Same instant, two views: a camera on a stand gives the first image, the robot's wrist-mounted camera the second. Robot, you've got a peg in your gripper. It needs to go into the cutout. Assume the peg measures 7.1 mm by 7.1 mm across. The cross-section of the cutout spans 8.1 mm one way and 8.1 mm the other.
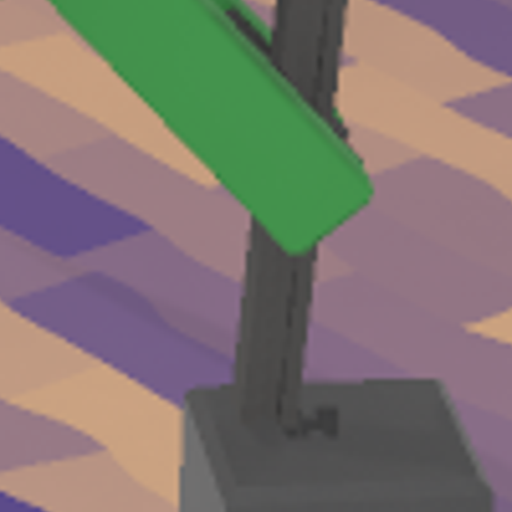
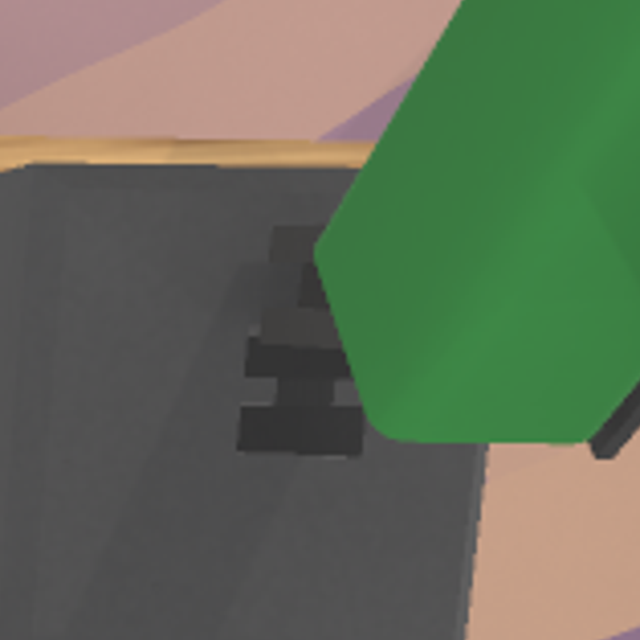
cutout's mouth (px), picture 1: x=312, y=423
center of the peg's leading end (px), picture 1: x=263, y=413
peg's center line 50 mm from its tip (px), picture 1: x=305, y=55
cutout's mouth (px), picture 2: x=305, y=391
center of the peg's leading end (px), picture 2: x=322, y=286
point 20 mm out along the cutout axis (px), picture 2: x=480, y=388
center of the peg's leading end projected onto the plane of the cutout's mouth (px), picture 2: x=306, y=287
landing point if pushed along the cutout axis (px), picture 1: x=262, y=427

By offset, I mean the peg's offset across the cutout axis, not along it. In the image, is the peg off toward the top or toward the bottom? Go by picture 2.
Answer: Top

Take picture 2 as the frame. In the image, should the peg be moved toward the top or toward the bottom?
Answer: Bottom

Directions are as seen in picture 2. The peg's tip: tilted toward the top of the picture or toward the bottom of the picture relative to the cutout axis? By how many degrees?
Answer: up, 3.4°

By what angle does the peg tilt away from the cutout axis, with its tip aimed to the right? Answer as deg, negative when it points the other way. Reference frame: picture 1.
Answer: -3.4
